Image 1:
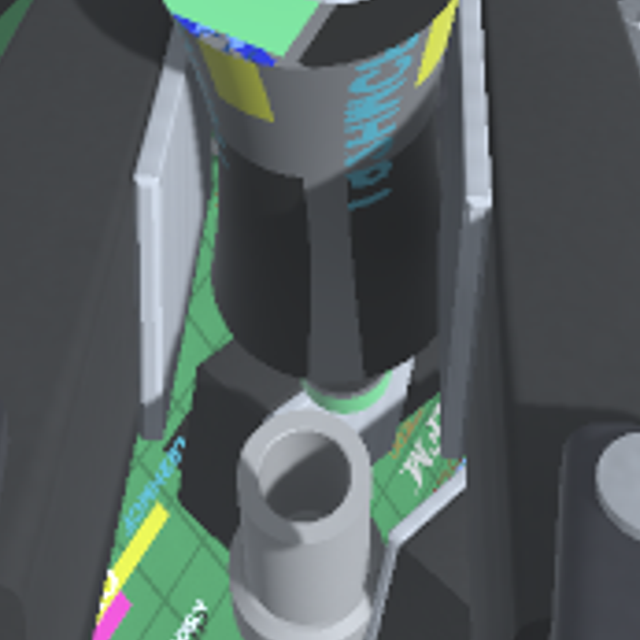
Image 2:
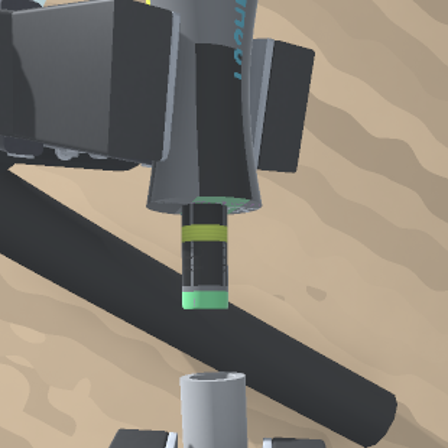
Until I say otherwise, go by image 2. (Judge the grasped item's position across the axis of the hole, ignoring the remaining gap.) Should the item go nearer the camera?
No
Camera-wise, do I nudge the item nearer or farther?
farther
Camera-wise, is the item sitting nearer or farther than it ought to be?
nearer
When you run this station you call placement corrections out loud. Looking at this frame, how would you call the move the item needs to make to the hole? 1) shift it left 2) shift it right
2
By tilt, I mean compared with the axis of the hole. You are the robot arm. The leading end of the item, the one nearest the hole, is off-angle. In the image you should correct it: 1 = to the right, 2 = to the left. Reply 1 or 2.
1
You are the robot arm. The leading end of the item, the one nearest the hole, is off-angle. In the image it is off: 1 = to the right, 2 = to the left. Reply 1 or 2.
2
